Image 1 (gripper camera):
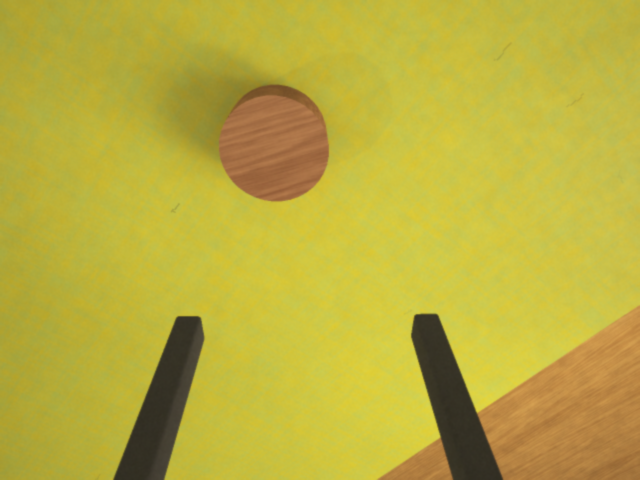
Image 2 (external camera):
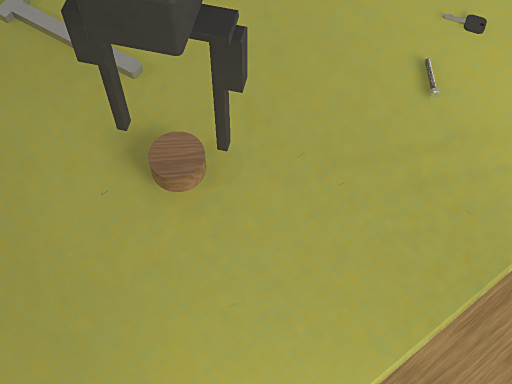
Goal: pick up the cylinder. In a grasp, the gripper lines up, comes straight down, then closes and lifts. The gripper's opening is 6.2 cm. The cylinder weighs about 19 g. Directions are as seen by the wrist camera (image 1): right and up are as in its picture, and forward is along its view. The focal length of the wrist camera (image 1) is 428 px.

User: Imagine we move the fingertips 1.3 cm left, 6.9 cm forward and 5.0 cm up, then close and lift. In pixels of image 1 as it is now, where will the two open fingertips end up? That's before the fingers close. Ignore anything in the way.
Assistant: [214, 187] and [350, 187]

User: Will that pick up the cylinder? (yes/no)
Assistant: no
